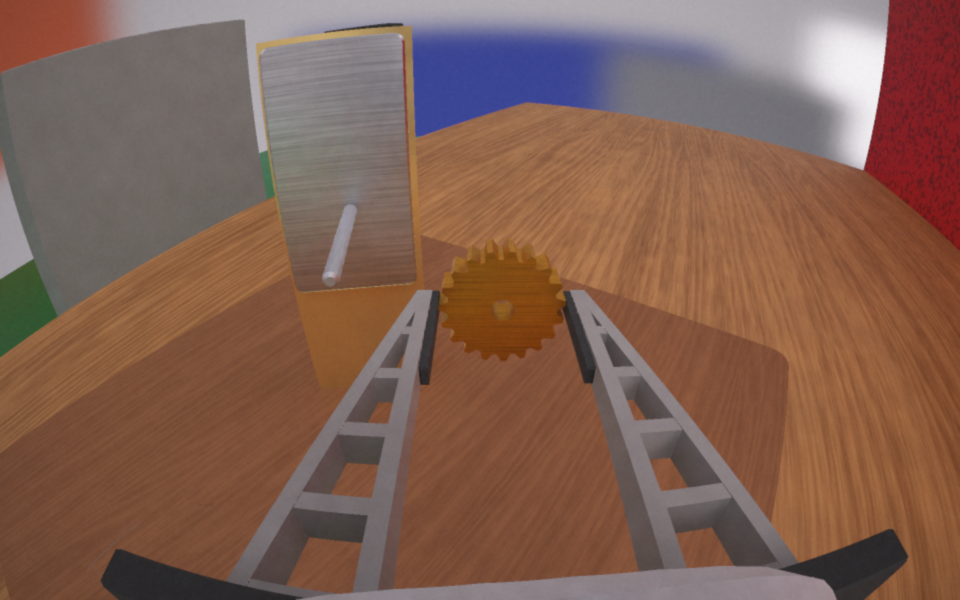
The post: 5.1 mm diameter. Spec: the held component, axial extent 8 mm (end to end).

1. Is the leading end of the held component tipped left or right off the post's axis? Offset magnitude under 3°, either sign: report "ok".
Right
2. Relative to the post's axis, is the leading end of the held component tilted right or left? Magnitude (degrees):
Right, 9°
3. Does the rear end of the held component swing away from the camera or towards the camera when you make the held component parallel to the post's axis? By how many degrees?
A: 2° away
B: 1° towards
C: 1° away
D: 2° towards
A
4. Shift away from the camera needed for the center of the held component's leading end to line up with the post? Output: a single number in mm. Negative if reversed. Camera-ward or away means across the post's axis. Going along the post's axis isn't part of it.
3
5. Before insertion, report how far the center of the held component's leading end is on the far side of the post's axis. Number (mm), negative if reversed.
-3
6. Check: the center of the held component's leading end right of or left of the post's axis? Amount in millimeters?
Right, 45 mm
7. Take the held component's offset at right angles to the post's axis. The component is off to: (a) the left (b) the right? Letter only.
b
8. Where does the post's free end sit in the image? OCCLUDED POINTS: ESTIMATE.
(330, 281)
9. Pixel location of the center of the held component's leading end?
(501, 293)
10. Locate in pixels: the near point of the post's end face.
(329, 276)
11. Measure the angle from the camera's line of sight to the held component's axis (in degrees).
29°
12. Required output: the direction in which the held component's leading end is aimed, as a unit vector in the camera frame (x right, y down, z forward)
[0.00, -0.50, 0.87]
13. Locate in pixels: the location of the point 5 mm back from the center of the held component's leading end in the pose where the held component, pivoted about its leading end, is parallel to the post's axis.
(505, 304)
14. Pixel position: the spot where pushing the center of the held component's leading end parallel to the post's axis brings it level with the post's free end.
(490, 266)
